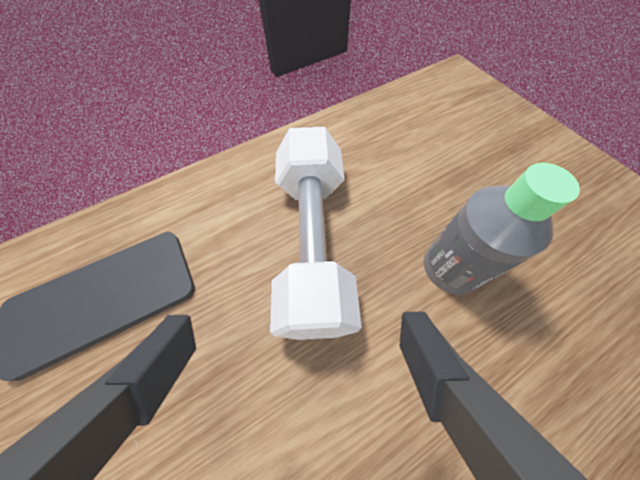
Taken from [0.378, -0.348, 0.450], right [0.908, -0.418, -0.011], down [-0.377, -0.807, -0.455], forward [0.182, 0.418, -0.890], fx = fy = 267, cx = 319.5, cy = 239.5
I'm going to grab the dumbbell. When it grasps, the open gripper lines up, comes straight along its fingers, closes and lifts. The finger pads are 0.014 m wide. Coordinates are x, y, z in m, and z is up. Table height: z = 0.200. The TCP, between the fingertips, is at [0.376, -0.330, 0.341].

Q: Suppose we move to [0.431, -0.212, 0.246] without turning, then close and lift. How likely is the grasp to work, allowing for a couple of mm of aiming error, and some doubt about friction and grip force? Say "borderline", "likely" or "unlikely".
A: unlikely

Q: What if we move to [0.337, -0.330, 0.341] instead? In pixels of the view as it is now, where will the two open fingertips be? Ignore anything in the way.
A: [90, 378] and [311, 375]

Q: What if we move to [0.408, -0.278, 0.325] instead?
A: [243, 221] and [391, 218]

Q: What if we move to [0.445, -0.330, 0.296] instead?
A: [343, 291] and [481, 290]

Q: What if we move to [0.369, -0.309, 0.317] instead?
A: [192, 306] and [354, 304]

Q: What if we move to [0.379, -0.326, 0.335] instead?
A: [206, 323] and [399, 320]

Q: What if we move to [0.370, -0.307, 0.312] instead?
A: [198, 303] and [353, 301]

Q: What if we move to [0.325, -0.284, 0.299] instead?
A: [119, 305] and [261, 303]

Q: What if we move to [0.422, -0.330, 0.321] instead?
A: [305, 296] and [470, 294]
